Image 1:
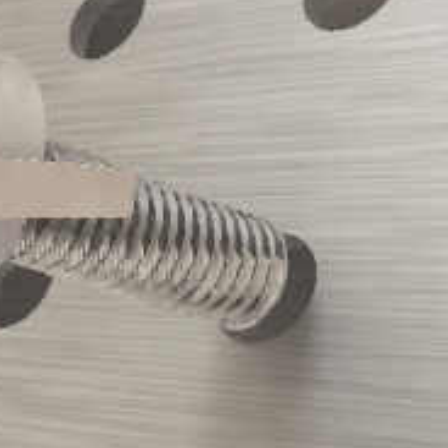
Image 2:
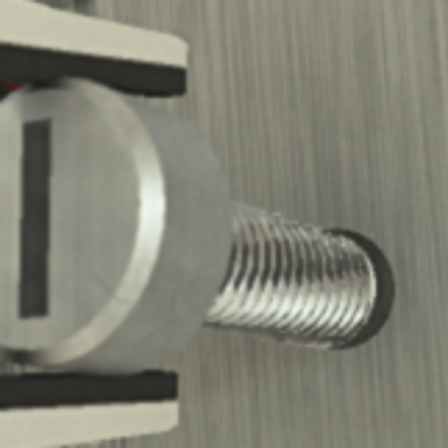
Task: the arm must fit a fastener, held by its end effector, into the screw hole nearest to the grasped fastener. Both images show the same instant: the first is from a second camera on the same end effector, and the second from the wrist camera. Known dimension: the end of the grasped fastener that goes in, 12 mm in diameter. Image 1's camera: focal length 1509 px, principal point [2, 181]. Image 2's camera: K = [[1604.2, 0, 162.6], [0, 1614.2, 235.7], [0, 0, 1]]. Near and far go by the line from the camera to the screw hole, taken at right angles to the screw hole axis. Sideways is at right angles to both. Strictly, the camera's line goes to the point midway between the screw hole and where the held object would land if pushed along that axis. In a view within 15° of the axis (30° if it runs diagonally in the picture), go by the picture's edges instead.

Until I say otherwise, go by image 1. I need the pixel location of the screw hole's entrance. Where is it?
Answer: [264, 287]
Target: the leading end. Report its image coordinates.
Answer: [247, 274]
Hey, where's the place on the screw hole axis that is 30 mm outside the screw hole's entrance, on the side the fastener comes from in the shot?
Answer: [82, 147]
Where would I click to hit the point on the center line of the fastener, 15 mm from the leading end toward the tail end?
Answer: [137, 236]
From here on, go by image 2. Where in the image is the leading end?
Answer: [326, 291]
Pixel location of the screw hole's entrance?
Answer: [336, 289]
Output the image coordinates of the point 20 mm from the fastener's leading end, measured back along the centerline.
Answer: [218, 264]
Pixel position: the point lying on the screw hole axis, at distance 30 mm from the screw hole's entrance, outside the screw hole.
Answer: [233, 289]
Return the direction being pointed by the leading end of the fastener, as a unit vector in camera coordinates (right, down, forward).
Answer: [0.57, 0.15, 0.81]
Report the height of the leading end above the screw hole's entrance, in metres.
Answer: 0.0033
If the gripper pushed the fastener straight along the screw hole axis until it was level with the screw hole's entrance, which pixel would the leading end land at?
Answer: [335, 291]
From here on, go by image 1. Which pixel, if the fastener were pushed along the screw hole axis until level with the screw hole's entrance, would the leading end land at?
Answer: [265, 288]
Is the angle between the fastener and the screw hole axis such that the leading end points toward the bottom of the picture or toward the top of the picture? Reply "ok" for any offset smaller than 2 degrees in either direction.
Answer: up
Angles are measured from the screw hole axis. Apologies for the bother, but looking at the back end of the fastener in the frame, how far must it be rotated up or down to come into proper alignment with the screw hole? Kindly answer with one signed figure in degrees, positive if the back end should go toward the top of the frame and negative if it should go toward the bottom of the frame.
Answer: +14°
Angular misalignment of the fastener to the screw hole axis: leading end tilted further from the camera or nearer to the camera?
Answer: nearer
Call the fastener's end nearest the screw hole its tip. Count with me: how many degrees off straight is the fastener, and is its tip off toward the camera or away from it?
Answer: 2 degrees, toward the camera.
